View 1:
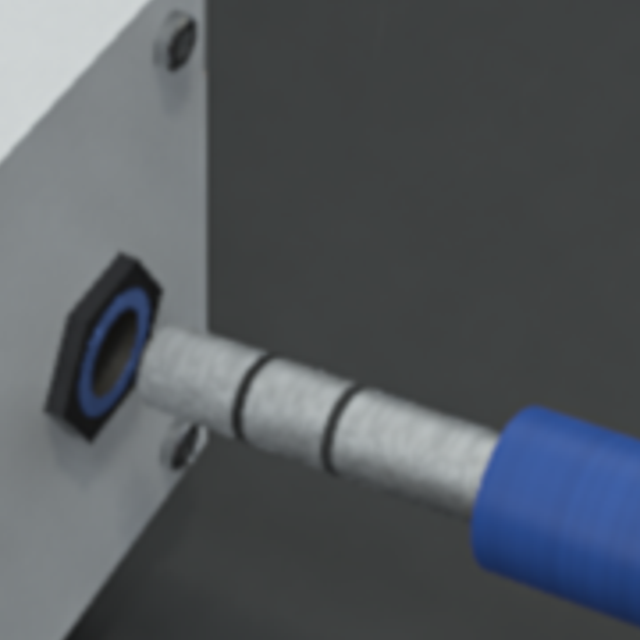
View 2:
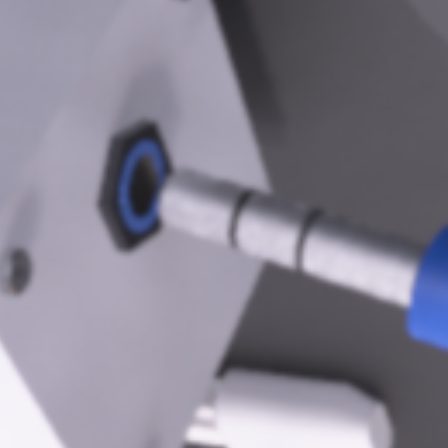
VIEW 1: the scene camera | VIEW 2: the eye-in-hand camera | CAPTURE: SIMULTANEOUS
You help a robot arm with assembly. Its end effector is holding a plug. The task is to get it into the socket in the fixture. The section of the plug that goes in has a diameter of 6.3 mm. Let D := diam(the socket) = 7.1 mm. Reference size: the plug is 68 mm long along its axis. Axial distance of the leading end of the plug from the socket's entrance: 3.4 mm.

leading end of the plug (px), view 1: [154, 361]
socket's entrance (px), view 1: [114, 352]
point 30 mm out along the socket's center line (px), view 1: [486, 497]
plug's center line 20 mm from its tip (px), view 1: [387, 444]
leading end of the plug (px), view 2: [169, 193]
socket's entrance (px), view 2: [143, 186]
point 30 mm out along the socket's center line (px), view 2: [414, 219]
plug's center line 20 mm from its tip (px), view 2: [340, 249]
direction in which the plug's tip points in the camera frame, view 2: [-0.86, -0.32, 0.40]
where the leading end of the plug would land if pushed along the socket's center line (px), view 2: [140, 190]
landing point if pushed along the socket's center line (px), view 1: [114, 346]
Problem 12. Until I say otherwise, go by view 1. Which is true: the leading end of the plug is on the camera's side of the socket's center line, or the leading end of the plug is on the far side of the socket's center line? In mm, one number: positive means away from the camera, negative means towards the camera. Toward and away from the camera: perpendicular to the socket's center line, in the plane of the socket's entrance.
0
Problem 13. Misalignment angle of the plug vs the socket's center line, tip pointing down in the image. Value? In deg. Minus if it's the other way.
+1
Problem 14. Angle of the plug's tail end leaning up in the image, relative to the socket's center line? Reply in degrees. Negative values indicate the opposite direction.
+1
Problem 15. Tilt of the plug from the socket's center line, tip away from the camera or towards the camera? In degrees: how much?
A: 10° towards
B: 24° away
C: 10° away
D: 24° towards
C
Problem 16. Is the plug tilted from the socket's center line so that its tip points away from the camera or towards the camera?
away
